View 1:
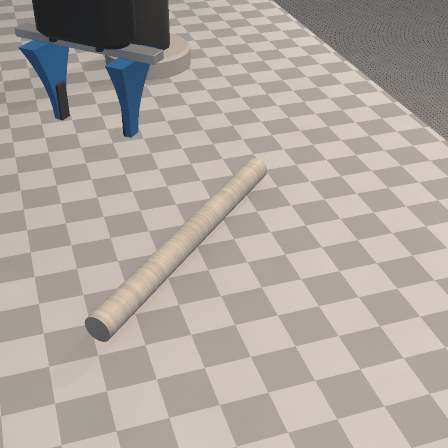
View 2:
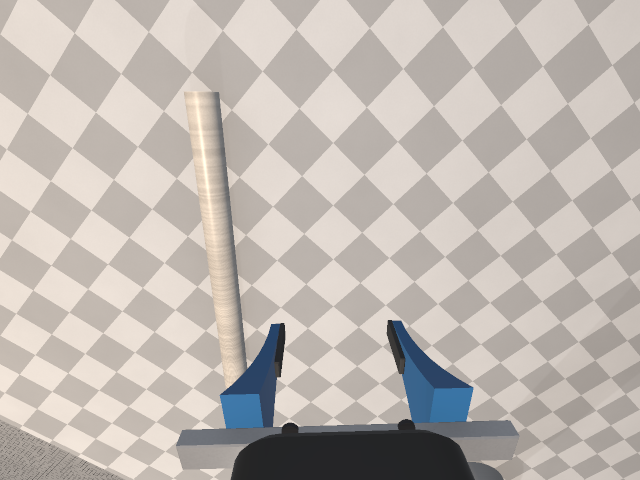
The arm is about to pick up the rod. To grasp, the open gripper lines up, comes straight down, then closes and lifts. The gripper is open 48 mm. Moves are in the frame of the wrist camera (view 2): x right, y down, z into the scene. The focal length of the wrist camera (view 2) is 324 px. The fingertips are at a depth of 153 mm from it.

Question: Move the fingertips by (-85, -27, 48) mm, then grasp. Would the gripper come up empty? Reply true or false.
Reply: true

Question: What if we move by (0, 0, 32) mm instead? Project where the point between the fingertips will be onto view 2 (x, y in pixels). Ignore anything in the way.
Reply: (333, 312)

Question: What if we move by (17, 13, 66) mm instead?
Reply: (356, 320)
